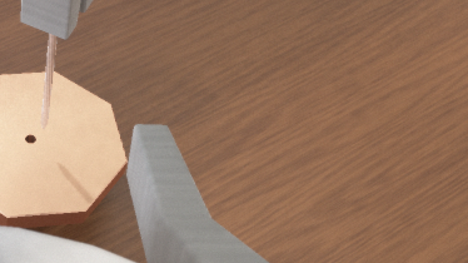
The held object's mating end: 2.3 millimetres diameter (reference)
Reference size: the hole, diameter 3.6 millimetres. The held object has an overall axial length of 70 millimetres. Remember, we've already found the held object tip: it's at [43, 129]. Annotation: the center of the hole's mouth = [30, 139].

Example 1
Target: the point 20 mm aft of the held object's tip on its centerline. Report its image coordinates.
[48, 86]
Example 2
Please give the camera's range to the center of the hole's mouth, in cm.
22.2 cm
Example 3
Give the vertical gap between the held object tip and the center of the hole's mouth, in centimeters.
0.8
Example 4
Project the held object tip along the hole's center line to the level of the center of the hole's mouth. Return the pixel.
[41, 144]
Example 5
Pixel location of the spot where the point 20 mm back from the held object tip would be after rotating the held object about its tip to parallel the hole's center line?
[49, 88]
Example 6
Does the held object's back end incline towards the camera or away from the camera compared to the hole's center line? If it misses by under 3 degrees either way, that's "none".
none
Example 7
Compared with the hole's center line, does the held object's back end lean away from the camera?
yes
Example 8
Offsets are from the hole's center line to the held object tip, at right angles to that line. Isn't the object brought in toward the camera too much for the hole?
Yes
